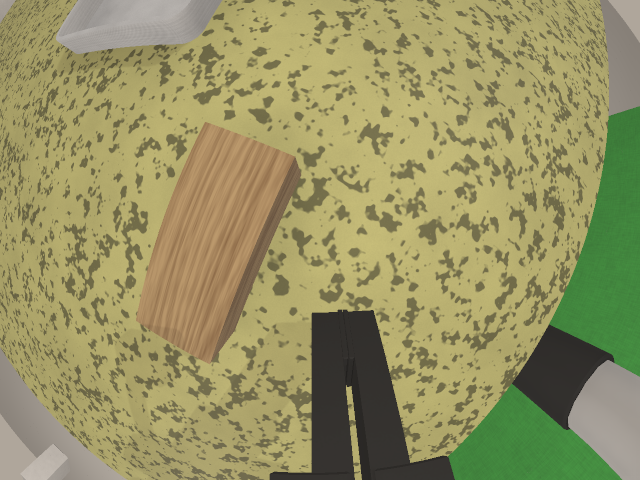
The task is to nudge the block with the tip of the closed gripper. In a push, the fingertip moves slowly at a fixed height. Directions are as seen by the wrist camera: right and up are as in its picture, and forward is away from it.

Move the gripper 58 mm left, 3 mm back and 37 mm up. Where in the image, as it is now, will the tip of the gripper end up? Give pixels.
(214, 245)

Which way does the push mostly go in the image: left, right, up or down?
left

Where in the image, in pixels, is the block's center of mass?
(217, 243)

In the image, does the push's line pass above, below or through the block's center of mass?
Through it

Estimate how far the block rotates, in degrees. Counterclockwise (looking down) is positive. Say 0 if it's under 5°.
0

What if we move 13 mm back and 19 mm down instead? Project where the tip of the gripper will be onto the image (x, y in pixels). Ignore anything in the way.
(343, 374)

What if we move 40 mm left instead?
(256, 323)
